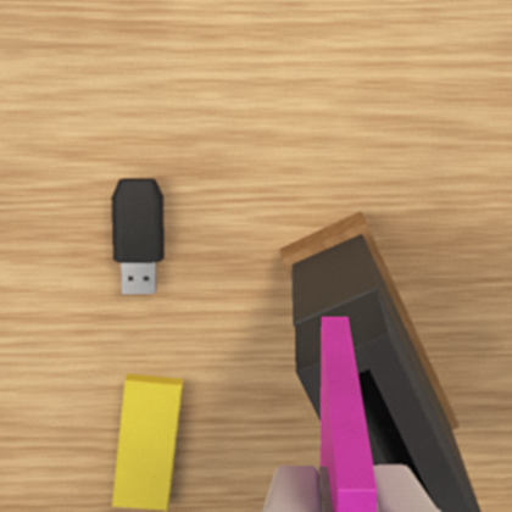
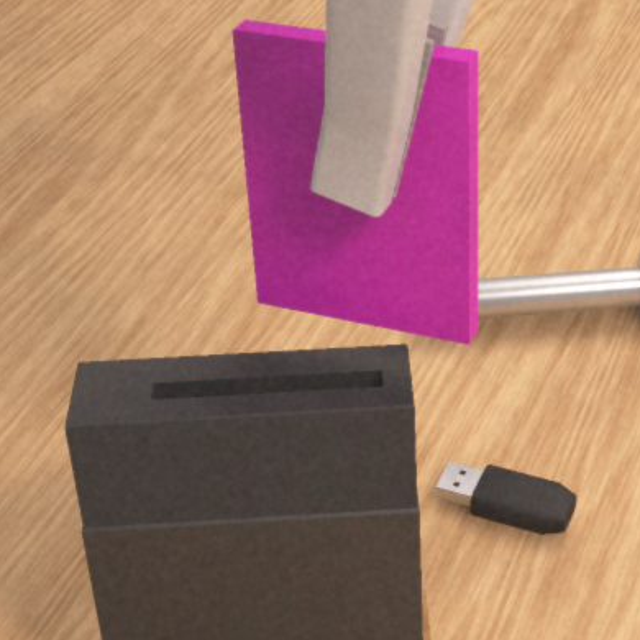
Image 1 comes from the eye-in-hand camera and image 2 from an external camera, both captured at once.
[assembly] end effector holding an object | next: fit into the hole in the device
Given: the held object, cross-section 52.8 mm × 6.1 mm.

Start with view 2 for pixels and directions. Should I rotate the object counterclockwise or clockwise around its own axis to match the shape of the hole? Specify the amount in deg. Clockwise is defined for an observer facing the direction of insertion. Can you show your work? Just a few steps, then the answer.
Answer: Across its leading end, its midline runs from (263, 297) to (473, 338)
Matched to the hole, that would run from (251, 323) to (479, 311)
So it's rolled about 25° clockwise
So: 25 degrees counterclockwise
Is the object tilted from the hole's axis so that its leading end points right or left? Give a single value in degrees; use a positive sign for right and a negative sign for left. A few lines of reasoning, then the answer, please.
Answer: Leading end at (365, 317)
20 mm back along its center line: (362, 243)
If it were straight, that would be at (362, 243)
The difference has a component of 0.0 px left
At about 4.45 px/mm, that's 0.0 / 4.45 = 0.0 mm
Its back end leans asin(0.0 / 20) = 0° that way
So: 0
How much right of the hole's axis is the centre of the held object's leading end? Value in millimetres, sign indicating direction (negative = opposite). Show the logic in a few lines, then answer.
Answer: Leading end at (365, 317), hole at (267, 384)
Gap along the axis ≈ 11.5 mm
Pushed straight in, it lands at (367, 357)
Its miss has a component of 101.7 px right
Scale that way ≈ 4.29 px/mm
Offset = 101.7 / 4.29 = 23.7 mm
So: 23.7
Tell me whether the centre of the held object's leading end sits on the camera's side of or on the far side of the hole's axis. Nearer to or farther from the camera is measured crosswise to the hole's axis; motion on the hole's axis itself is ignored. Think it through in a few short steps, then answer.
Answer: View 2: leading end at (365, 317), hole at (267, 384)
View 1: leading end at (333, 420), hole at (399, 460)
Let g be the gap along the axis, d the offset away from view 2's camera, and s the offset to the right in view 2
s ≈ 23.7 mm
In view 2 it looks 13.4 mm out along the axis: 0.81 g + 0.58 d - 0.02 s = 13.4
In view 1 it looks -13.2 mm across the axis (right is positive): -0.97 d - 0.23 s = -13.2
Solving: g = 11.4 mm, d = 8.0 mm
So: Far side
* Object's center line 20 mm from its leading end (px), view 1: (337, 466)
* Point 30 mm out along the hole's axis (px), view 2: (257, 274)
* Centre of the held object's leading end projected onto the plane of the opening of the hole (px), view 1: (331, 397)
